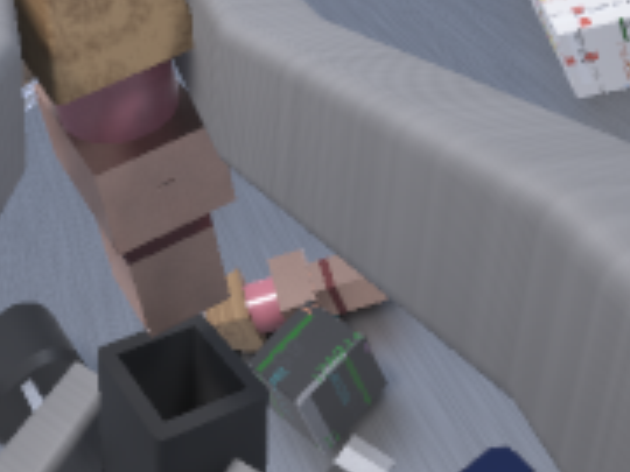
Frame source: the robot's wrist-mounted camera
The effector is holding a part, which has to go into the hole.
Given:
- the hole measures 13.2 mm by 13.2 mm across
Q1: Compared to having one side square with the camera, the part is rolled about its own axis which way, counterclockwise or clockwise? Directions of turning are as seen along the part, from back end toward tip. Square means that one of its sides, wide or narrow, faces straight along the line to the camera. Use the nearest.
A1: counterclockwise
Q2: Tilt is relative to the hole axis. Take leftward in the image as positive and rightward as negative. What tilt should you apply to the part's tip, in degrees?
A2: 11°
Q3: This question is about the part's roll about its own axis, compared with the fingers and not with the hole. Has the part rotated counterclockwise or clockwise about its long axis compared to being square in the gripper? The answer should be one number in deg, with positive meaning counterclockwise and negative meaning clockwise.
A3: 14
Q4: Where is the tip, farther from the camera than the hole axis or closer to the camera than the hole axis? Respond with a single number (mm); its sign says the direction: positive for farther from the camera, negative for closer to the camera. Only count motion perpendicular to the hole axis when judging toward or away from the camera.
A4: 2
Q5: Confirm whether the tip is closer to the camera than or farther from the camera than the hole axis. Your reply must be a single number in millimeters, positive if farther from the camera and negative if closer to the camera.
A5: 2
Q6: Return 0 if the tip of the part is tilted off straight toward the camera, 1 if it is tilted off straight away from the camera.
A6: 1
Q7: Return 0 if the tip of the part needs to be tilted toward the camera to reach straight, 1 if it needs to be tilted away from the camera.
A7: 0
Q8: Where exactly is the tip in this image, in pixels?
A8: (171, 289)
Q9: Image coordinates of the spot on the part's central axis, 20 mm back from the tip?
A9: (139, 177)
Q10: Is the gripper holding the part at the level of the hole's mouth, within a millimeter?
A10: no
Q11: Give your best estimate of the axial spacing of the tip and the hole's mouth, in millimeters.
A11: 12
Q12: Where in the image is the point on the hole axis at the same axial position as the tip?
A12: (179, 297)
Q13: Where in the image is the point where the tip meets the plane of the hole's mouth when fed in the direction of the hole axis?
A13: (171, 361)
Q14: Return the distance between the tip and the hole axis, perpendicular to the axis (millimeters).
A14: 2
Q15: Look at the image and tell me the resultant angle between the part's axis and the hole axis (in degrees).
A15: 13
